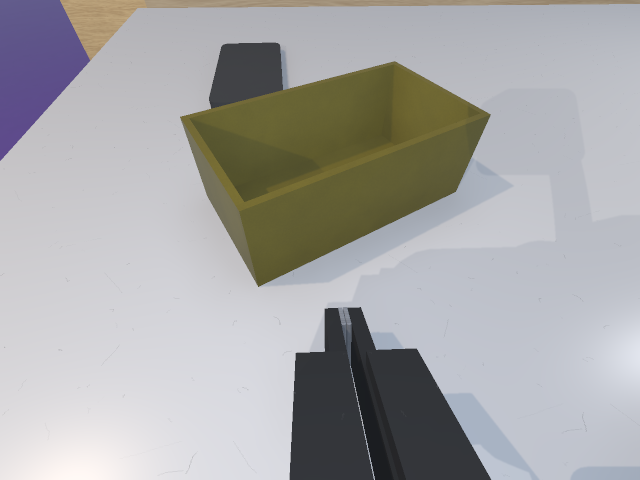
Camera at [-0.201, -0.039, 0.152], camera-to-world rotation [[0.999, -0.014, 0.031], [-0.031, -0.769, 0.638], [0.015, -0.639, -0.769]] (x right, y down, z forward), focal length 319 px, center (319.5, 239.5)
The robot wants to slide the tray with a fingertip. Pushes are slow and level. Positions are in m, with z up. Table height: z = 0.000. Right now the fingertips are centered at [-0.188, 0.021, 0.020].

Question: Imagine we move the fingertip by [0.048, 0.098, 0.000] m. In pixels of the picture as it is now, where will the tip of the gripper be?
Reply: [405, 181]

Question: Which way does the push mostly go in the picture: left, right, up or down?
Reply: up

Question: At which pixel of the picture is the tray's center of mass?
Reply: [335, 167]

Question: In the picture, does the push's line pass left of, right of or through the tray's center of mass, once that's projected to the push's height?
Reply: Right of it

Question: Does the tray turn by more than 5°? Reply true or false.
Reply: true

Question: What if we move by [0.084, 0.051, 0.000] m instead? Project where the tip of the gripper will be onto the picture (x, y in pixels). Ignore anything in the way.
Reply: [487, 236]

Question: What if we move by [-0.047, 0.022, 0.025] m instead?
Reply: [231, 254]
